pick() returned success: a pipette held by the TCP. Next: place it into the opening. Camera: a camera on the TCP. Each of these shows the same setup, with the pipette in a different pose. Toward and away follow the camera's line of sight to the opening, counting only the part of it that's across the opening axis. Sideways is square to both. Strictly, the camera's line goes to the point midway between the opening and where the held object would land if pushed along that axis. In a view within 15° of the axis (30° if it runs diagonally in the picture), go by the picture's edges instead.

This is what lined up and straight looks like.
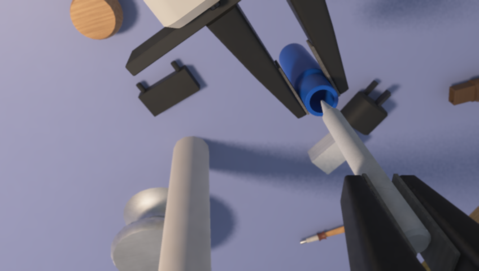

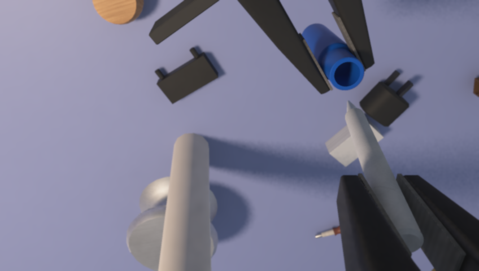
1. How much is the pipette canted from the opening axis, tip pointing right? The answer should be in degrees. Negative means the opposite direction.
6.2
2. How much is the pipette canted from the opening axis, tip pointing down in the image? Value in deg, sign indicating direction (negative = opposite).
-0.1
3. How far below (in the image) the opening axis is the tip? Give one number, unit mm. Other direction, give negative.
12.8
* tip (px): (348, 101)
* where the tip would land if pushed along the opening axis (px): (347, 100)
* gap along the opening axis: 2.2 mm

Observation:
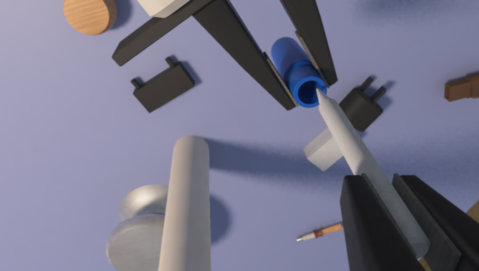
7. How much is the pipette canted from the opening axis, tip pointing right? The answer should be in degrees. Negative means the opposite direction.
-2.0
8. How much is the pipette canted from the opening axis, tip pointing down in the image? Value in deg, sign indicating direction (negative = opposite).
-5.1
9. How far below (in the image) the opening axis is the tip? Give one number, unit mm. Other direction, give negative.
-2.2
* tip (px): (317, 89)
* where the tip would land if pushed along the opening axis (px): (316, 88)
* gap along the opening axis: 1.8 mm

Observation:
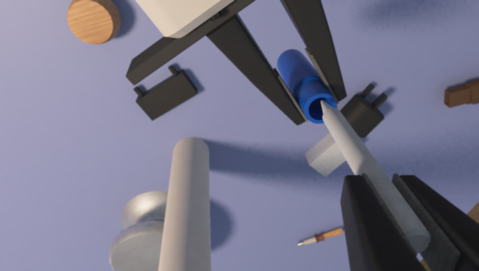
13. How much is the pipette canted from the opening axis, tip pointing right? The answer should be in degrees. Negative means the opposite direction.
0.7
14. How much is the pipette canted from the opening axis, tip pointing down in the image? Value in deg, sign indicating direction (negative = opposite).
-0.1
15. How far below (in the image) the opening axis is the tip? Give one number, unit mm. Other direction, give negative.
-3.9
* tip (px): (322, 101)
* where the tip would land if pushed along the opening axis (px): (321, 101)
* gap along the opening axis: 0.2 mm

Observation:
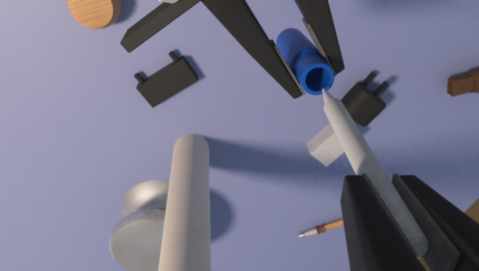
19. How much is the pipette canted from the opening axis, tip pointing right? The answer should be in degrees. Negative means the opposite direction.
0.0
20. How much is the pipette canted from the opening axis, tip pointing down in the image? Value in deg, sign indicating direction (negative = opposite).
-5.1
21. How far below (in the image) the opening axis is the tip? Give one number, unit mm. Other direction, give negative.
3.3
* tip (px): (323, 89)
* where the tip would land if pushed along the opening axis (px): (321, 86)
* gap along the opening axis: 4.8 mm

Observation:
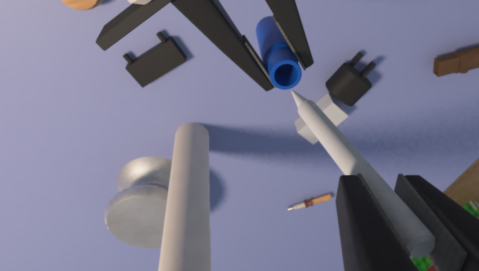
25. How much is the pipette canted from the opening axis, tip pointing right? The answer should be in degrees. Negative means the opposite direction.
-9.7
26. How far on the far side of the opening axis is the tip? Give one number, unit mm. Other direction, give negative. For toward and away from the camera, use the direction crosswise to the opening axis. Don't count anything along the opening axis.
2.1
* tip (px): (292, 91)
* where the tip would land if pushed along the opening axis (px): (288, 78)
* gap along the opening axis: 15.9 mm

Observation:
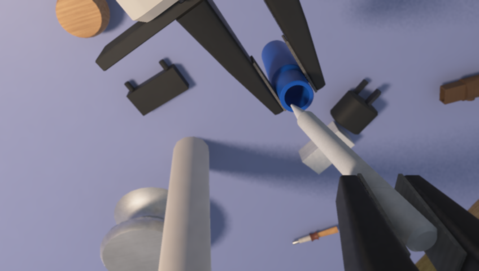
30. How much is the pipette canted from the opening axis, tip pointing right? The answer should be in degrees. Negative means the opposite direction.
-9.6
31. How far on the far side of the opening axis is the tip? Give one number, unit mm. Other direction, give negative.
2.6
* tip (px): (292, 105)
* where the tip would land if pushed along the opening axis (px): (291, 105)
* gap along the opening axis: 0.3 mm

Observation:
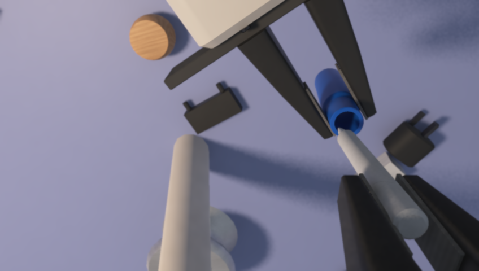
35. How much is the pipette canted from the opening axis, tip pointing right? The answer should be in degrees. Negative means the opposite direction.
-4.9
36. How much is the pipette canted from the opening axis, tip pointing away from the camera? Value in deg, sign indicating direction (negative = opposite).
5.5
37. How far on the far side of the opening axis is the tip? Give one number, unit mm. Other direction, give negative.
1.4
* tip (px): (339, 128)
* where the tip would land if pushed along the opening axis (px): (339, 128)
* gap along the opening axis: 0.2 mm
